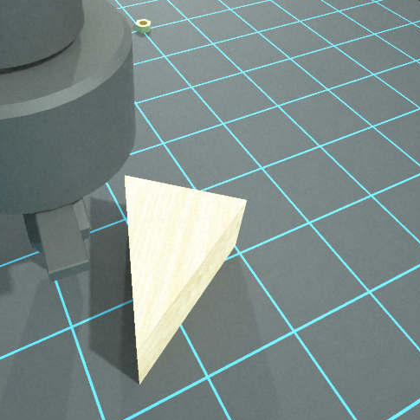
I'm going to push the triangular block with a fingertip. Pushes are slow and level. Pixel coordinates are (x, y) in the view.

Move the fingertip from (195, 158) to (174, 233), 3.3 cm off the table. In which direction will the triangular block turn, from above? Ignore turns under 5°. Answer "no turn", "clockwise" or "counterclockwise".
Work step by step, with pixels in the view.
In the view, it goes mostly down.
The center of mass is at (170, 255). Projected to the push's height, it's at (170, 241).
The push's line passes through the center of mass.
Pushing down, through the center of mass, slides it with almost no turn.
Answer: no turn
